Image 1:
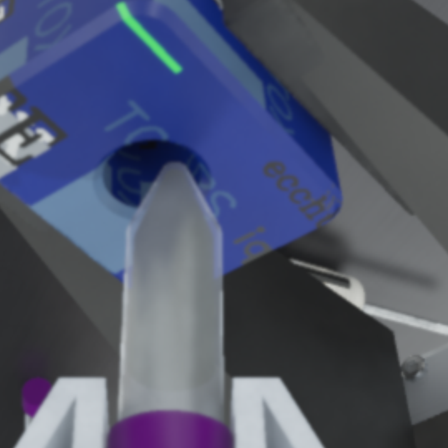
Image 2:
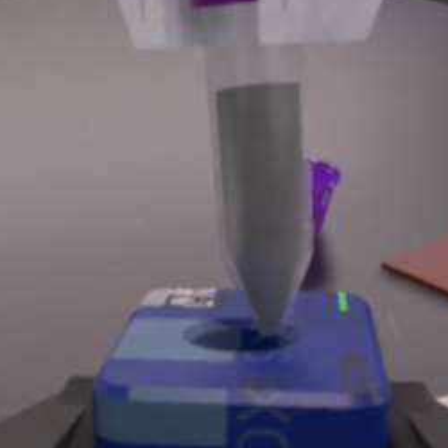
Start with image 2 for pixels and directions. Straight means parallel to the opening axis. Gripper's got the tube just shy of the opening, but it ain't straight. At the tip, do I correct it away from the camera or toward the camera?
Toward

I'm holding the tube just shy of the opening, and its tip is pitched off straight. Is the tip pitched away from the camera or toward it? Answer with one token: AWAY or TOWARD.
AWAY

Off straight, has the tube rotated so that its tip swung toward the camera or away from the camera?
Away from the camera

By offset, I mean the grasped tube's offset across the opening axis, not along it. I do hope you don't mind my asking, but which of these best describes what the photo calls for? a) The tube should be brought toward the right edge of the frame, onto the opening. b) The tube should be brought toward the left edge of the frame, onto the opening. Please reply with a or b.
b

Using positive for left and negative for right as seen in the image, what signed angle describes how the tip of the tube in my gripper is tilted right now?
-5.1°

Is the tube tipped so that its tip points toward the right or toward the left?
Its tip points toward the right.
